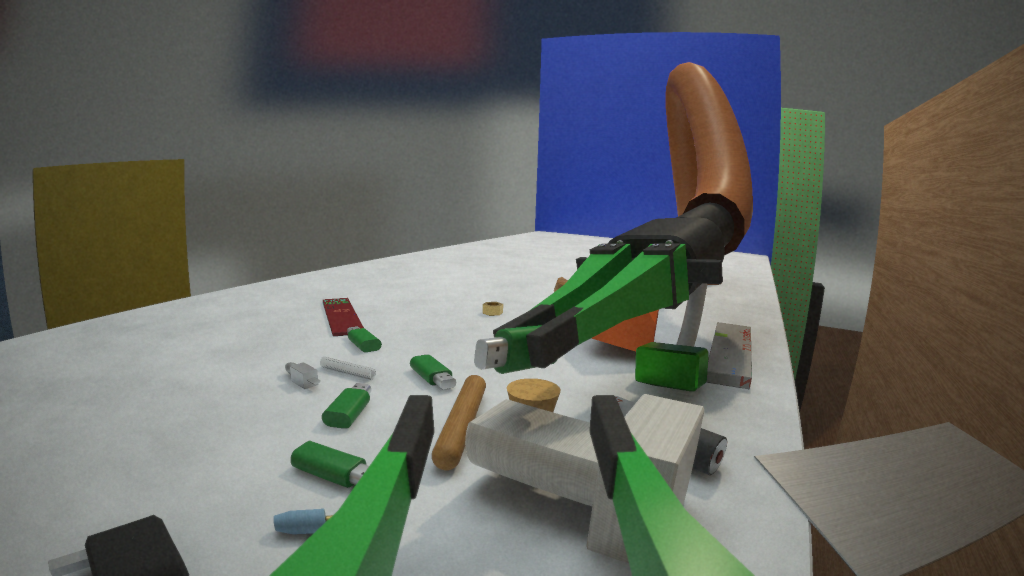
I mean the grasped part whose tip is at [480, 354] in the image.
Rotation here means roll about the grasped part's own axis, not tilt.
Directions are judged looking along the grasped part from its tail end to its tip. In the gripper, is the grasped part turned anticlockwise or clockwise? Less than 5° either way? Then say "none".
Anticlockwise
